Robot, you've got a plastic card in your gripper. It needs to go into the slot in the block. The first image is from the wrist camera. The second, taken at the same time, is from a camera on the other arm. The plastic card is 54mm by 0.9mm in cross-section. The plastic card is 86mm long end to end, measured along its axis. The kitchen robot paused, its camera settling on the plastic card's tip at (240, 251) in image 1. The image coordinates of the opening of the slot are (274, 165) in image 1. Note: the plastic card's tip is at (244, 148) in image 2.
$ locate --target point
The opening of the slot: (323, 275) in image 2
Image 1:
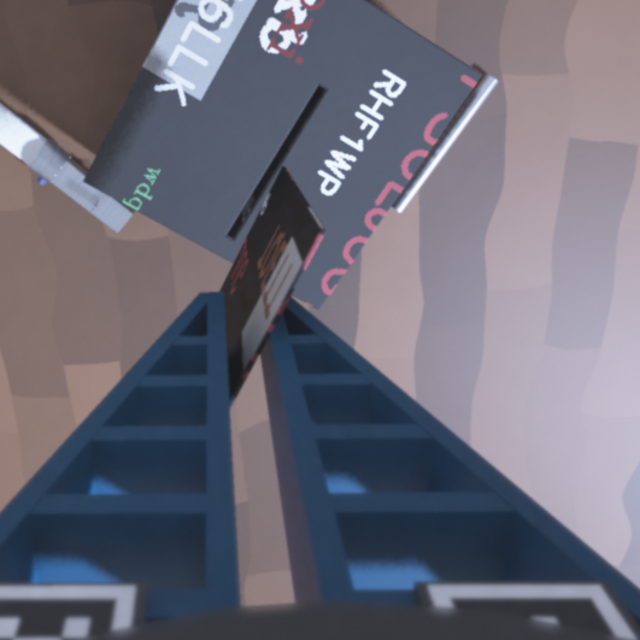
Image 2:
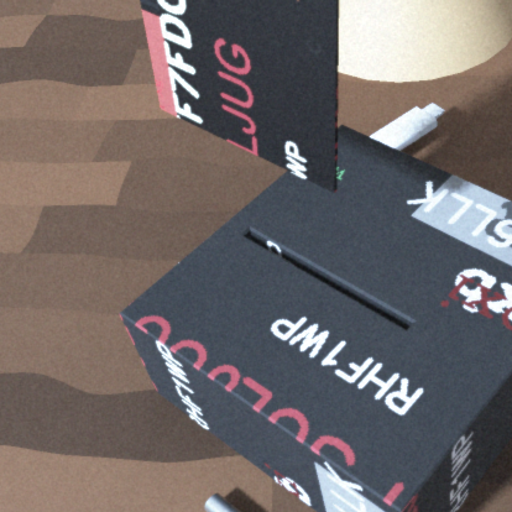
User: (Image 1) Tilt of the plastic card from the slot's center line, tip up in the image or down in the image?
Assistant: Down
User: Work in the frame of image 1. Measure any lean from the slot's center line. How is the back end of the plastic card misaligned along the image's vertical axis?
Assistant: Tilted up
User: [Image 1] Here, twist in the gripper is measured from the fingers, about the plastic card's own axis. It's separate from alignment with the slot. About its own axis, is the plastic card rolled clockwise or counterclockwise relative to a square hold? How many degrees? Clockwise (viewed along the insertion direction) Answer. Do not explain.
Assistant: Clockwise, 26°
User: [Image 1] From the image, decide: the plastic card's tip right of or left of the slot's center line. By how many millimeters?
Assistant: Left, 11.7 mm
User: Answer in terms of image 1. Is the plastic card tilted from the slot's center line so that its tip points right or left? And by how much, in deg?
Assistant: Right, 2°
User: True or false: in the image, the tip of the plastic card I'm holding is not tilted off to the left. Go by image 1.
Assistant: True
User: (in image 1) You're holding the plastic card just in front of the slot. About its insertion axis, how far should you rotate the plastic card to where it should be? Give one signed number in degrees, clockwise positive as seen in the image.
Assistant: +5°
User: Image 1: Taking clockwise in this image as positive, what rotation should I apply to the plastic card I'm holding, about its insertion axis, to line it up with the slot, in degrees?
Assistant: +5°
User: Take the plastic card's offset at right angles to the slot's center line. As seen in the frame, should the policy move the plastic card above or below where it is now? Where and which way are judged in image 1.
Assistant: Above
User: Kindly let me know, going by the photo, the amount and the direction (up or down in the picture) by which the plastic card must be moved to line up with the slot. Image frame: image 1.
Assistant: Up, 18.3 mm
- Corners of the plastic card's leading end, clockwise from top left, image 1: (280, 170), (283, 171), (203, 328), (201, 326)
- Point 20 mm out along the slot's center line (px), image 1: (280, 179)
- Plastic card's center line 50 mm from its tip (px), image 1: (243, 306)
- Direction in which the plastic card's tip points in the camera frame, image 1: [0.05, -0.26, 0.96]
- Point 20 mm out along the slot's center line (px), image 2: (314, 221)
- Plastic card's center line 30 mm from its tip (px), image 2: (233, 38)
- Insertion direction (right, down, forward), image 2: [0.08, 0.63, 0.77]
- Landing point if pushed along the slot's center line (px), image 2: (265, 238)
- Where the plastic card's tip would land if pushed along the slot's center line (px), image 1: (236, 220)
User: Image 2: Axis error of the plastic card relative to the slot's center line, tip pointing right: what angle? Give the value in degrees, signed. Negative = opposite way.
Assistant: -6
